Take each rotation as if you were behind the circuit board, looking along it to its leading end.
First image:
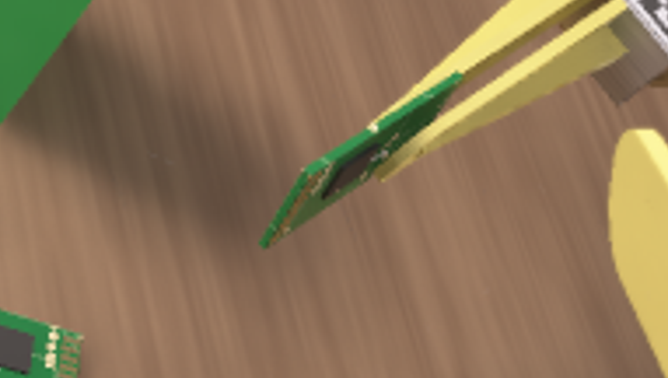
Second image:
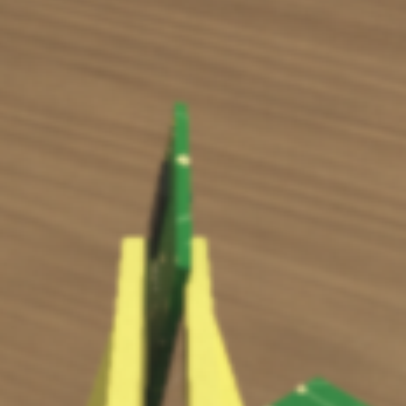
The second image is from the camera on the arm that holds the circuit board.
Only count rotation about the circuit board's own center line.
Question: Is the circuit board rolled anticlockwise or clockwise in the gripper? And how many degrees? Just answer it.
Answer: 10 degrees clockwise

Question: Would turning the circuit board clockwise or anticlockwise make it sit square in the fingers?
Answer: Anticlockwise
